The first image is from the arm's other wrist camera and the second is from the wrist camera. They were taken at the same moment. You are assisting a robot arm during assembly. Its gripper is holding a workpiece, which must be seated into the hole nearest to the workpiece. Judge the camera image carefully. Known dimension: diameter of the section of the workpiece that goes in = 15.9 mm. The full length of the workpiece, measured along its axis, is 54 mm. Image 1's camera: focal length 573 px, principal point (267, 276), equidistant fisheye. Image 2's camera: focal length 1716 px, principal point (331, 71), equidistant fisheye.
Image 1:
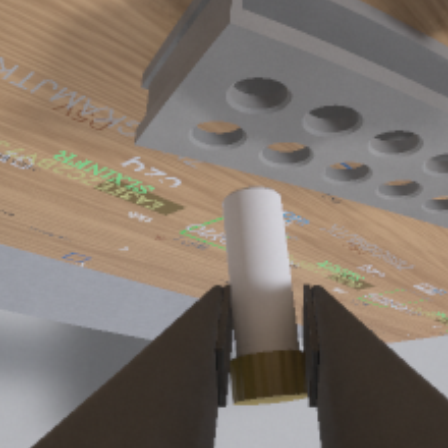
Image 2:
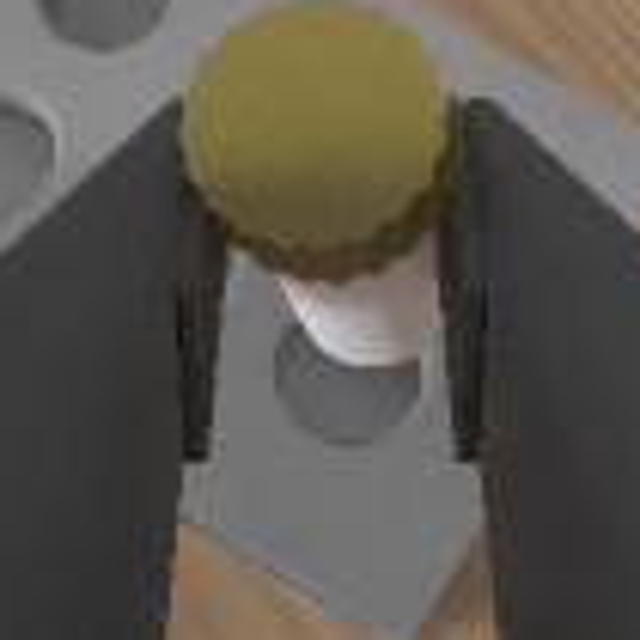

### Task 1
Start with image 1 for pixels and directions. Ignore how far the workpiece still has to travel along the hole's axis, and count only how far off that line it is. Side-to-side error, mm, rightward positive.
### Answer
-1.8 mm
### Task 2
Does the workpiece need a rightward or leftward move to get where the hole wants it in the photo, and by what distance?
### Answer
Rightward, 1.8 mm
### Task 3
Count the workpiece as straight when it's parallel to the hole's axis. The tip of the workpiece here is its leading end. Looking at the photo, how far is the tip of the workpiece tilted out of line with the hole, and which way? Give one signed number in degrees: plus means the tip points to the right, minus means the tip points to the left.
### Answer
-6°
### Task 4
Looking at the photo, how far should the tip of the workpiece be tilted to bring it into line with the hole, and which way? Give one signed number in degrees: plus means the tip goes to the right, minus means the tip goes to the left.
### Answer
6°
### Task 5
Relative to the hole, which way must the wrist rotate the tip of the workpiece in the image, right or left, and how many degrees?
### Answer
Right, 6 degrees
